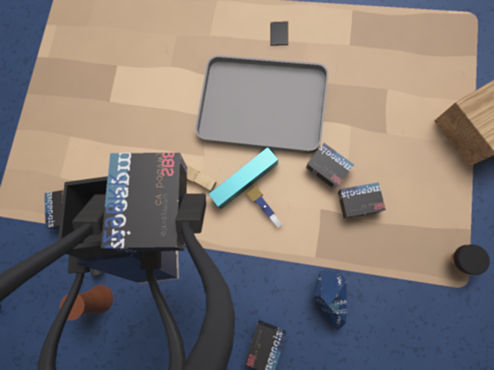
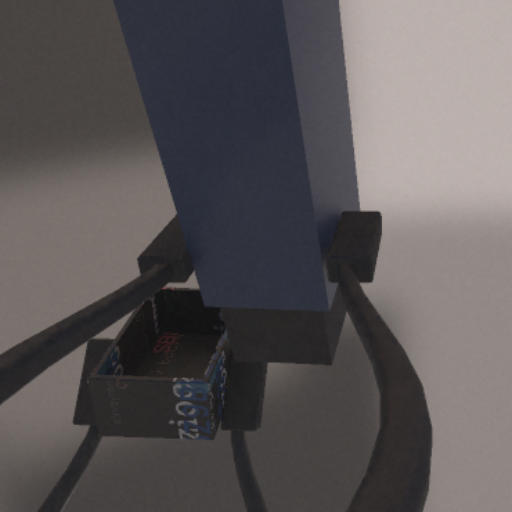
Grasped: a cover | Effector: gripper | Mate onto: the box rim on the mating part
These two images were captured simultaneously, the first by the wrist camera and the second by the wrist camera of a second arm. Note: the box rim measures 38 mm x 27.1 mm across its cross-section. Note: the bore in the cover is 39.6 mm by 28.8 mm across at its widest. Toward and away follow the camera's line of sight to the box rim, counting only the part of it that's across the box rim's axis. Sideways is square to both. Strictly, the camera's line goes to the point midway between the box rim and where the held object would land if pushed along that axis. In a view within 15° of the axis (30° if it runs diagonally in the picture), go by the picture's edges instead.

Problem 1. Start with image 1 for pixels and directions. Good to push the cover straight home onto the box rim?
No. Tilt the cover's rear end 3° up in the image and 9° away from the camera, pivoting on its leading end. Turn it 6° counterclockwise, as seen from its rear end. Move the cover 21.1 mm down in the image and 31.7 mm away from the camera. Then guide it straight on.
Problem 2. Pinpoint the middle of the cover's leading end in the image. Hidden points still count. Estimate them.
[154, 208]
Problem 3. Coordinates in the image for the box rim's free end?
[86, 211]
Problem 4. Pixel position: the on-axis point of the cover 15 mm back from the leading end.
[146, 201]
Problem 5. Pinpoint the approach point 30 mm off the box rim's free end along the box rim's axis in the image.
[50, 190]
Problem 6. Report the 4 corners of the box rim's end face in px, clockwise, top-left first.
[64, 181], [113, 175], [109, 244], [56, 251]
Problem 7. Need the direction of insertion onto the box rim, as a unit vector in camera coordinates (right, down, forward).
[0.09, 0.38, 0.92]
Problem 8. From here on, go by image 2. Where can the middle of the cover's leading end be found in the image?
[176, 329]
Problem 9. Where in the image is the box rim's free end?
[301, 313]
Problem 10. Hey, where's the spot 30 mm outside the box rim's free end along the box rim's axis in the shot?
[313, 379]
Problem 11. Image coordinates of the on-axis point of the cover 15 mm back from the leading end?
[181, 367]
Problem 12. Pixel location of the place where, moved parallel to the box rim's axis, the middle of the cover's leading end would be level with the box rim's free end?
[172, 319]
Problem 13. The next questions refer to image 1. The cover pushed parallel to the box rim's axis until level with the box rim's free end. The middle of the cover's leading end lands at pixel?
[157, 210]
